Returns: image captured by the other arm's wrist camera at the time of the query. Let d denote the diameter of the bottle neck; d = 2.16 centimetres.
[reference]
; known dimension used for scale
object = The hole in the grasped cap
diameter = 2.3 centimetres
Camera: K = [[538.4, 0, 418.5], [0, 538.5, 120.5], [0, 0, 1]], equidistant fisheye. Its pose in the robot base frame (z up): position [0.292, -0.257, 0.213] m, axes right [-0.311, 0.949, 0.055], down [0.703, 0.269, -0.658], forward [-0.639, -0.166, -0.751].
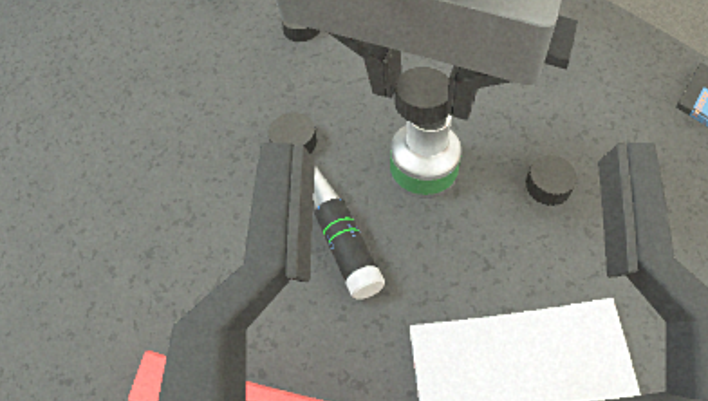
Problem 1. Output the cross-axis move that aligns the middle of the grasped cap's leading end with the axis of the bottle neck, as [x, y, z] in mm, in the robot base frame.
[-2.0, 3.5, 0.0]
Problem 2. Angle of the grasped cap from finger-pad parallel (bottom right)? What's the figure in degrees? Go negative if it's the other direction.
0
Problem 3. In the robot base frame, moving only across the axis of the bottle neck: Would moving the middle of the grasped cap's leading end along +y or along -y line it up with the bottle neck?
+y
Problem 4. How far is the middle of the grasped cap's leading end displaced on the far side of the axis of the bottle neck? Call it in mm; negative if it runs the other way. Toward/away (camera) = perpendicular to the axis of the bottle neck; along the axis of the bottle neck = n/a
-1.1
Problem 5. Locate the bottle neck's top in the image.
(429, 114)
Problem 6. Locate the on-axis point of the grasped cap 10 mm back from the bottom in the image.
(424, 88)
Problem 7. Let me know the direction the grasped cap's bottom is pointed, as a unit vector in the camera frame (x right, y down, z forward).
[-0.06, 0.66, 0.75]
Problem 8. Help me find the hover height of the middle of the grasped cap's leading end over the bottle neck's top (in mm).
8.5
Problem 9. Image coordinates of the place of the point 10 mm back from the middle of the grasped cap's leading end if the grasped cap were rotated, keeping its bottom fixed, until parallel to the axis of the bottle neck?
(424, 88)
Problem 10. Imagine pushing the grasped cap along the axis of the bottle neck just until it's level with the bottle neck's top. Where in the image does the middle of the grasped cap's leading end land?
(421, 115)
